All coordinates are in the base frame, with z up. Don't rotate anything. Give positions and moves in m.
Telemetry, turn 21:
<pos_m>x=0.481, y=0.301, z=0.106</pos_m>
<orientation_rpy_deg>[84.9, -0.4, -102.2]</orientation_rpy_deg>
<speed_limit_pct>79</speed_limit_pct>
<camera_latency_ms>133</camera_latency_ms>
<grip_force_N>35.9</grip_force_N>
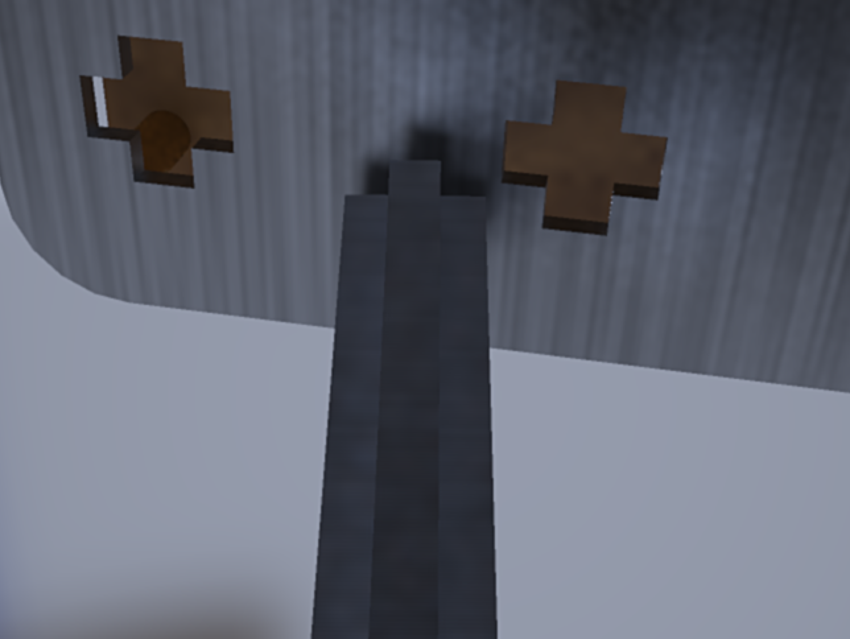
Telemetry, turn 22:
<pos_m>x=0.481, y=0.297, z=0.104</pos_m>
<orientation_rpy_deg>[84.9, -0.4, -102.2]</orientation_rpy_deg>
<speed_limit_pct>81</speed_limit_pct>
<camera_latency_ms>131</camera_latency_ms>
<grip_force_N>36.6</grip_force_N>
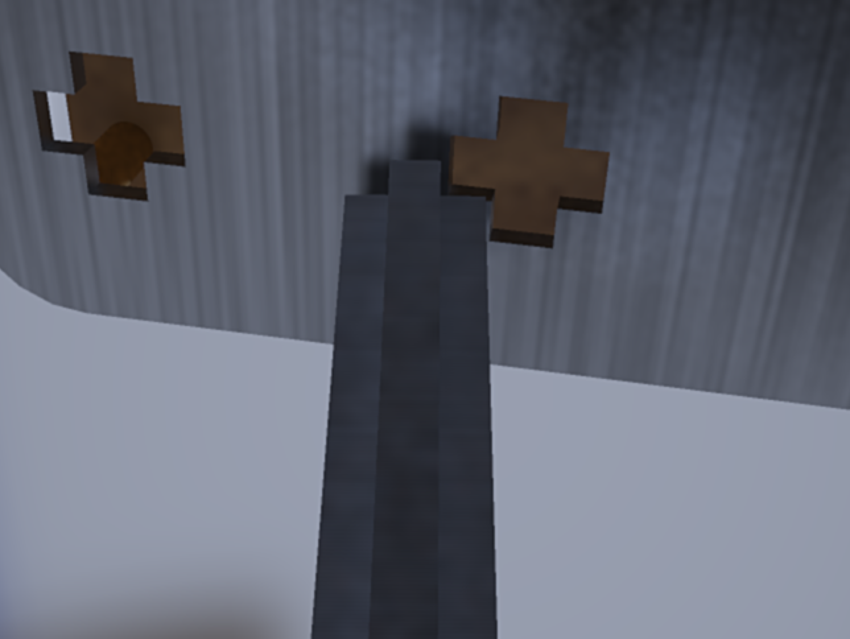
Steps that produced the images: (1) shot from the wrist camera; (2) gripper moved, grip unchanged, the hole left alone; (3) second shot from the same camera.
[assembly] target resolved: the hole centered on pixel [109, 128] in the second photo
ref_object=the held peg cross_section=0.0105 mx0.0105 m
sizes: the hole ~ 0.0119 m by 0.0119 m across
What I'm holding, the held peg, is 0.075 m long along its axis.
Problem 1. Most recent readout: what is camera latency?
131 ms
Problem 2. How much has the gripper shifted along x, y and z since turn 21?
x=0.000, y=-0.004, z=-0.002
